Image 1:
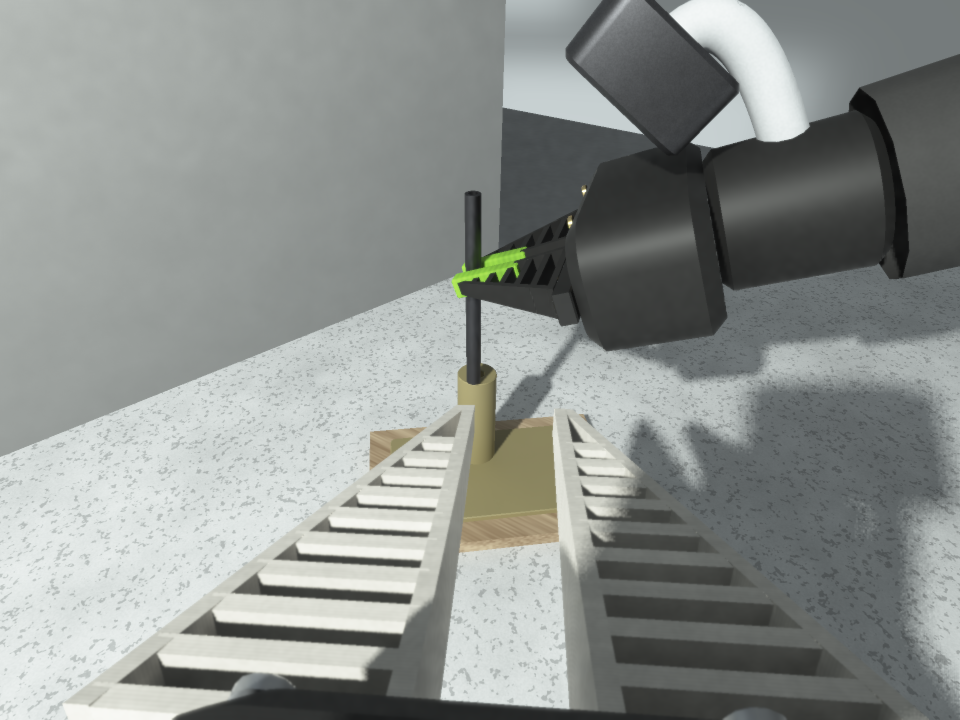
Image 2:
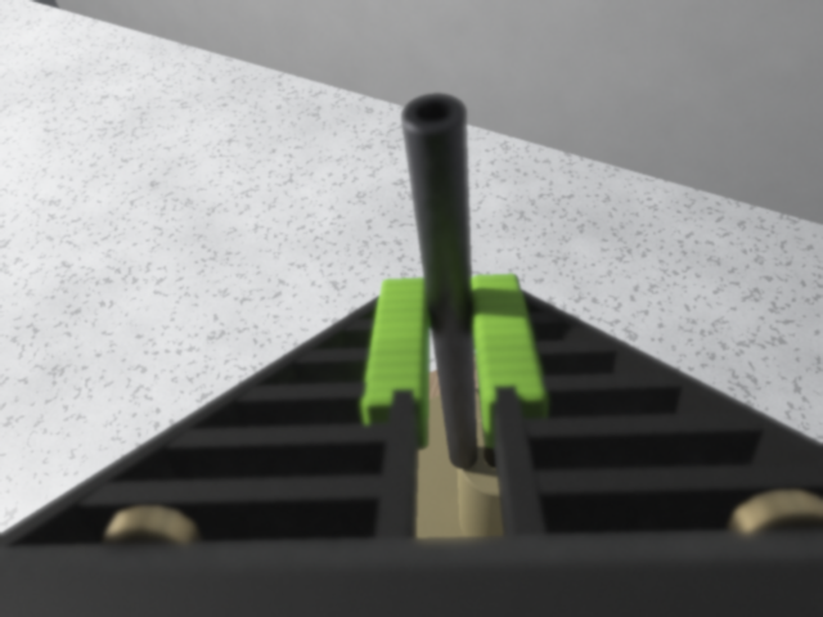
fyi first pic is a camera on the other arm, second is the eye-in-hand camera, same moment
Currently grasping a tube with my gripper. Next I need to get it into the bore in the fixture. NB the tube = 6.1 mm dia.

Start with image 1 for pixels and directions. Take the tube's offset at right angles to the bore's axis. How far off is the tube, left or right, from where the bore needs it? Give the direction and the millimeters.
1.5 mm left
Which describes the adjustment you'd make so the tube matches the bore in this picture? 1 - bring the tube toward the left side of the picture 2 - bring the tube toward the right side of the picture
2
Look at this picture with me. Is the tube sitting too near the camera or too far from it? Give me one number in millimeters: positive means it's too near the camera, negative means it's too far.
+7.2 mm
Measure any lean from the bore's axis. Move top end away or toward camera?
away
